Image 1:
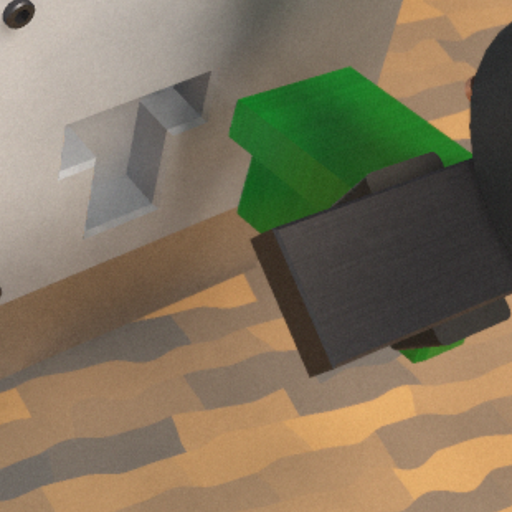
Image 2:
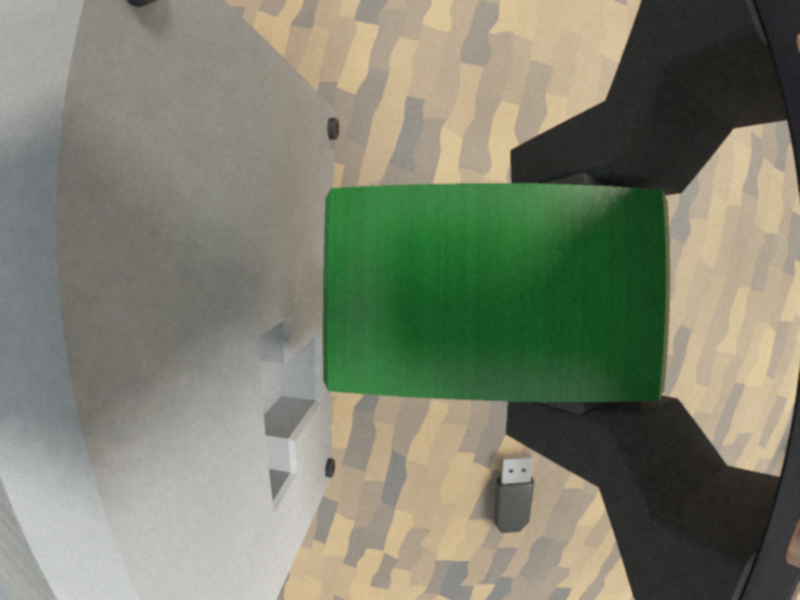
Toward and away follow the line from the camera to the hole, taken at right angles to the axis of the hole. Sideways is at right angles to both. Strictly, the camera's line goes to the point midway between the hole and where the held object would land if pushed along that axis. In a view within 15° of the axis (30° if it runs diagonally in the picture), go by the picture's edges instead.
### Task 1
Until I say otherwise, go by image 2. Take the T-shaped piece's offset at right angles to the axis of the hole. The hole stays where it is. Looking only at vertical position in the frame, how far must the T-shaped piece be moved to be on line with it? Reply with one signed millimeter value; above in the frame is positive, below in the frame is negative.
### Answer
-20 mm

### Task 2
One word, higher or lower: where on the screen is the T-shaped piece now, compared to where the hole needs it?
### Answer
higher

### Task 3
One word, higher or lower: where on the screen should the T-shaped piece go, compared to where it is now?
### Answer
lower

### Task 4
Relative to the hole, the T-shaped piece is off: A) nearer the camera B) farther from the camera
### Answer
A

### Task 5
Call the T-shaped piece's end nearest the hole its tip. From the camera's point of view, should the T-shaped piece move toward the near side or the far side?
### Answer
Toward the far side.

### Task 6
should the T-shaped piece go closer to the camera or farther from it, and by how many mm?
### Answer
farther from the camera, 12 mm

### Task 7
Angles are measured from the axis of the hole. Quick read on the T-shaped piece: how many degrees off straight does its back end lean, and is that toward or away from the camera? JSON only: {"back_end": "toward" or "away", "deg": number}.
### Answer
{"back_end": "toward", "deg": 6.2}

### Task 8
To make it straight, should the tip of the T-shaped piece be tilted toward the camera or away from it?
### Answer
The tip should be tilted 6.2° toward the camera.

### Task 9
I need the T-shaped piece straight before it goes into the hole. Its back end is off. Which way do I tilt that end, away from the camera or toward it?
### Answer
Away from the camera.
